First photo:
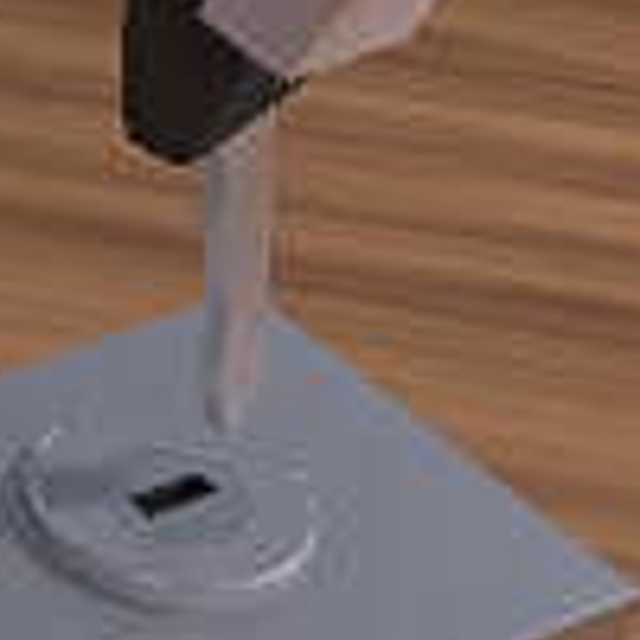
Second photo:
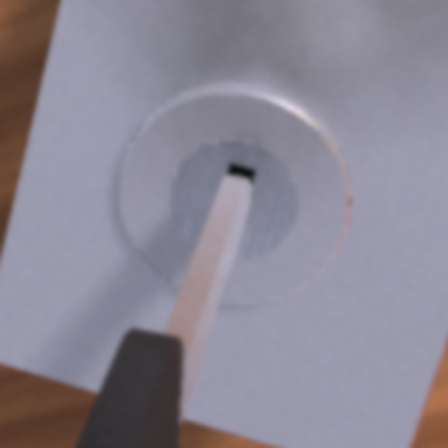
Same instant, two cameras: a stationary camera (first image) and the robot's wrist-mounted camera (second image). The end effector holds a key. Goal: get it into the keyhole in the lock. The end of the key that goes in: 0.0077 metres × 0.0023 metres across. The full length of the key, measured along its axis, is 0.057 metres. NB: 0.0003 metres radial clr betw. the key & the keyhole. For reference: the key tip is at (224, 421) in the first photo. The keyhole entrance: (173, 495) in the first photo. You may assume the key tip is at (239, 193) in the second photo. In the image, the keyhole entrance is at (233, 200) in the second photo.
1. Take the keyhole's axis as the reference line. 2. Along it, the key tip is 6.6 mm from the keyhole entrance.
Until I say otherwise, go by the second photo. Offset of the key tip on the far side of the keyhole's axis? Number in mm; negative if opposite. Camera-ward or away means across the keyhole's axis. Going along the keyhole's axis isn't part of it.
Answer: -4
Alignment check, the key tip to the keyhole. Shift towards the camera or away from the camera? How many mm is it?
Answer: 4 mm away
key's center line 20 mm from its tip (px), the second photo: (193, 323)
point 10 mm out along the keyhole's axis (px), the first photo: (196, 398)
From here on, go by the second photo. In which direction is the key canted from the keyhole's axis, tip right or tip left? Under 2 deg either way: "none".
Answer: right
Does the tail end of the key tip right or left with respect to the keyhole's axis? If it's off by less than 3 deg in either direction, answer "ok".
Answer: left
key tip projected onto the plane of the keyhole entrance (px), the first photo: (209, 484)
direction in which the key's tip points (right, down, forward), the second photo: [0.22, -0.39, 0.89]
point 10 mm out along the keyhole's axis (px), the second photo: (223, 242)
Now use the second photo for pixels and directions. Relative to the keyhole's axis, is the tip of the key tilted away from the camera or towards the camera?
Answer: towards
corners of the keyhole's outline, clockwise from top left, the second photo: (229, 161), (256, 169), (236, 239), (210, 231)
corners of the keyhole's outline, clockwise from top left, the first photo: (125, 499), (197, 472), (220, 491), (148, 518)
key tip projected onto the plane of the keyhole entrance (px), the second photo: (245, 167)
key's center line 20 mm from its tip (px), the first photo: (230, 231)
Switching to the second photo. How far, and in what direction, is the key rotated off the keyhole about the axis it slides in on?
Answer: 9 degrees counterclockwise
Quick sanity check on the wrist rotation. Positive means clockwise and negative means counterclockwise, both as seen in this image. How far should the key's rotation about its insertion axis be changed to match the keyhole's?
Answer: 9°
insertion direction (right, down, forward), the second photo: [0.13, -0.24, 0.96]
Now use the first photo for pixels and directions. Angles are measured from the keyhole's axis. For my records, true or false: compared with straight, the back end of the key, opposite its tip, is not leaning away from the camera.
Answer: True
